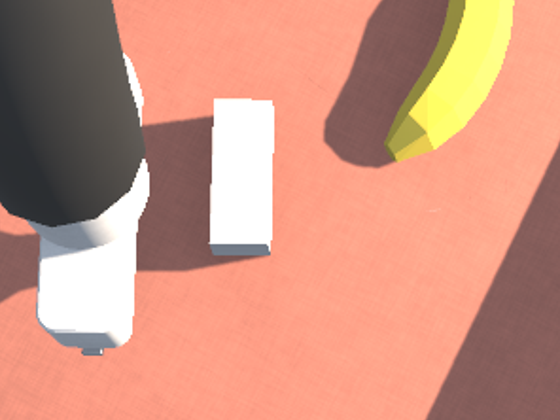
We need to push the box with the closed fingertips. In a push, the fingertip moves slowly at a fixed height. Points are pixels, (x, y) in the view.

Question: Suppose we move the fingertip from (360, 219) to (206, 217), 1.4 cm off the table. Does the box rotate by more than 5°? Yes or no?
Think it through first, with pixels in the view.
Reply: In the view, it goes mostly left.
The center of mass is at (242, 177).
The push's line passes below the center of mass.
Pushing left, below the center of mass, turns it clockwise.
Answer: Yes
